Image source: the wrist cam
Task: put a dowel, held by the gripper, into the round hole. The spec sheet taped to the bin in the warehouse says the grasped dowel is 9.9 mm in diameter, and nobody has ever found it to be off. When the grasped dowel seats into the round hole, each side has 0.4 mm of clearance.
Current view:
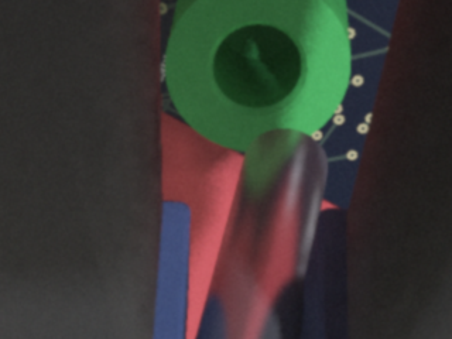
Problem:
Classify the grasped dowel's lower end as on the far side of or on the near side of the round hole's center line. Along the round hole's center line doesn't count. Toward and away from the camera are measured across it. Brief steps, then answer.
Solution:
Tip at (285, 165), round hole at (256, 69)
Gap along the axis ≈ 9.6 mm
Pushed straight in, it lands at (286, 125)
Its miss has a component of 55.3 px to the far side
Scale that way ≈ 7.62 px/mm
Offset = 55.3 / 7.62 = 7.3 mm
Answer: far side
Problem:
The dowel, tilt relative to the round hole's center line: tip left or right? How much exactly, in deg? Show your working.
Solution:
Tip at (285, 165)
30 mm back along its center line: (248, 337)
If it were straight, that would be at (282, 328)
The difference has a component of 33.8 px left
At about 10.51 px/mm, that's 33.8 / 10.51 = 3.2 mm
Its rear end leans asin(3.2 / 30) = 6° that way, so its tip points right
Answer: 6° right
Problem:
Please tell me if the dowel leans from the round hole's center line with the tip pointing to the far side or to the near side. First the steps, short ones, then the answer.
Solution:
If it were straight, the dowel would be seen about 30° from end-on
It's seen about 33° from end-on
Its rear end leans 33 - 30 = 3° to the far side, so its tip points to the near side
Answer: near side
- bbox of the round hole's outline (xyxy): [212, 27, 301, 110]
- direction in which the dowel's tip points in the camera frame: [0.21, -0.70, 0.69]
